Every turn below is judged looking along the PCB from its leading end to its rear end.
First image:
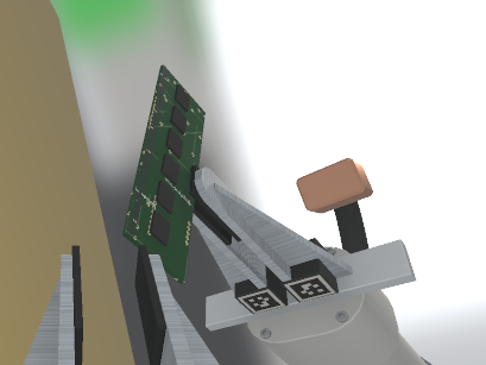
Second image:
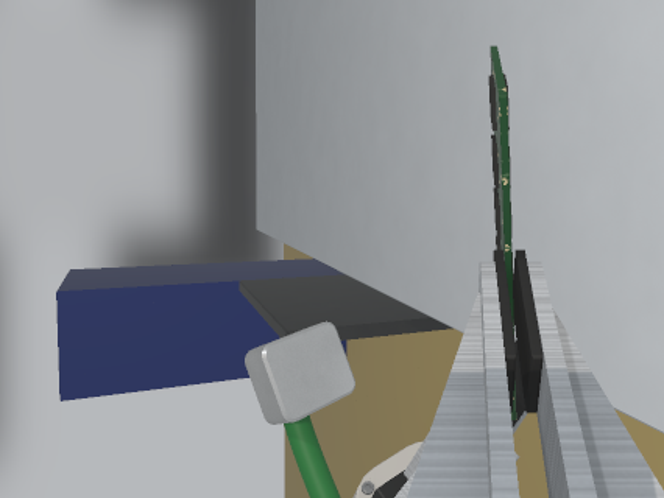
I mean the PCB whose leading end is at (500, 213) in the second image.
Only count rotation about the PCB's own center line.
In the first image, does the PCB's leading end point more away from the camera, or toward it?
Toward
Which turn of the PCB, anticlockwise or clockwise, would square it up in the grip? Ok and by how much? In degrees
Anticlockwise, 4°
